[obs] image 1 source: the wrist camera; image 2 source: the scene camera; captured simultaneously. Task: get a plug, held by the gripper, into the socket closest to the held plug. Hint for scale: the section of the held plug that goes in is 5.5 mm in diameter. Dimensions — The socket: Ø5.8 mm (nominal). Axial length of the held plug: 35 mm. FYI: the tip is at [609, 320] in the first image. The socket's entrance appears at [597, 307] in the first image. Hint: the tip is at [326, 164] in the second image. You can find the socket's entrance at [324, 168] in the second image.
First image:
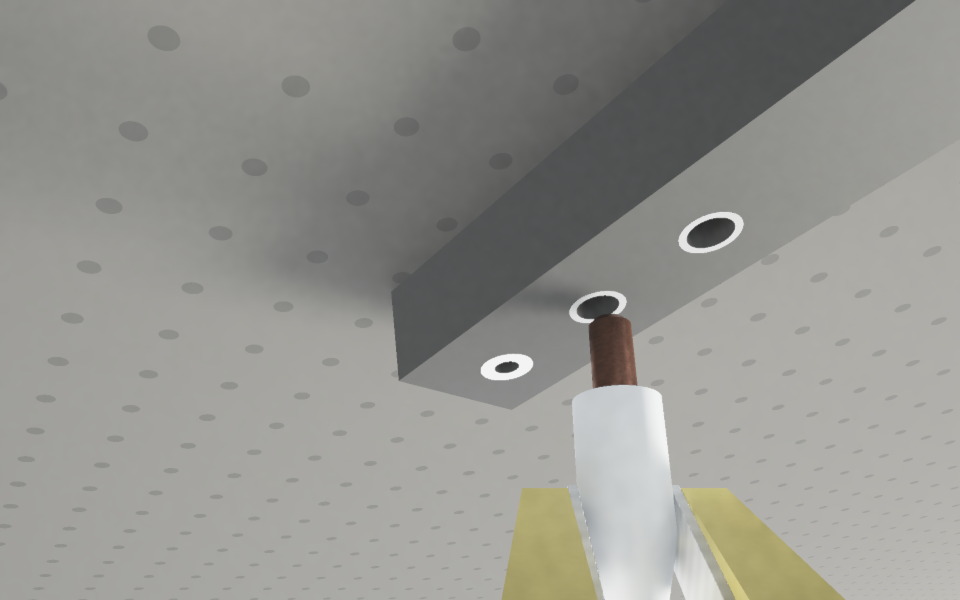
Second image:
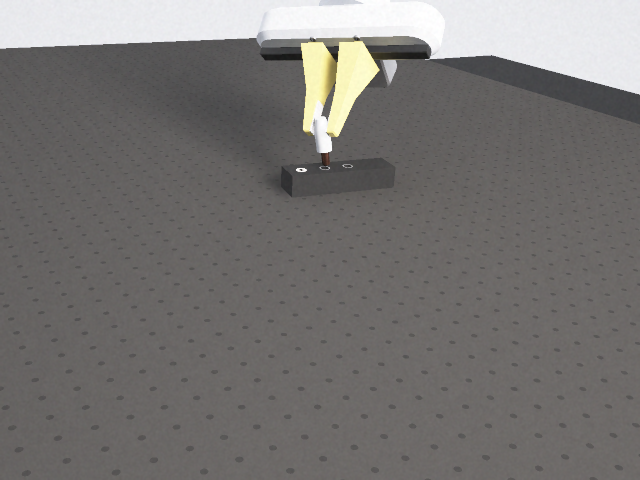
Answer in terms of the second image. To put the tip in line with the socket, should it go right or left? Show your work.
Tip at [326, 164], socket at [324, 168]
Gap along the axis ≈ 2.4 mm
Pushed straight in, it lands at [326, 168]
Its miss has a component of 1.4 px right
Scale that way ≈ 1.4 px/mm
Offset = 1.4 / 1.4 = 1.0 mm
Answer: Left

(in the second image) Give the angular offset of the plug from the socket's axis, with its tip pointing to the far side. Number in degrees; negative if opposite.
2

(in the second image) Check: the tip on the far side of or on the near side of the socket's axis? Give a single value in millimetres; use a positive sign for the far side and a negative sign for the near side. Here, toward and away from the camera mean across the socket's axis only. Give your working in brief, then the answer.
The second image: tip at [326, 164], socket at [324, 168]
The first image: tip at [609, 320], socket at [597, 307]
Let g be the gap along the axis, d the offset away from the second image's camera, and s the offset to the right in the second image
s ≈ 1.0 mm
In the second image it looks 2.2 mm out along the axis: 0.95 g + 0.32 d = 2.2
In the first image it looks 2.0 mm out along the axis: 0.86 g - 0.5 d - 0.09 s = 2.0
Solving: g = 2.4 mm, d = -0.1 mm
Answer: -0.1

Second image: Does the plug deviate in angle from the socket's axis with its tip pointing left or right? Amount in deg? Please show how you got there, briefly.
Tip at [326, 164]
30 mm back along its center line: [321, 124]
If it were straight, that would be at [328, 123]
The difference has a component of 7.4 px left
At about 1.44 px/mm, that's 7.4 / 1.44 = 5.1 mm
Its back end leans asin(5.1 / 30) = 10° that way, so its tip points right
Answer: 10° right
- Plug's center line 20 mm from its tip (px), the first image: [622, 473]
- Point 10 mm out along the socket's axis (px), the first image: [615, 374]
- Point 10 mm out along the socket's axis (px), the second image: [325, 154]
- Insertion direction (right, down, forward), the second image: [-0.05, 0.91, 0.41]
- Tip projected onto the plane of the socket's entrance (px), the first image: [605, 304]

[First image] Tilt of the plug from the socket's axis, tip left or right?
Right

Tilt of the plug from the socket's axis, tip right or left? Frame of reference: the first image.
Right
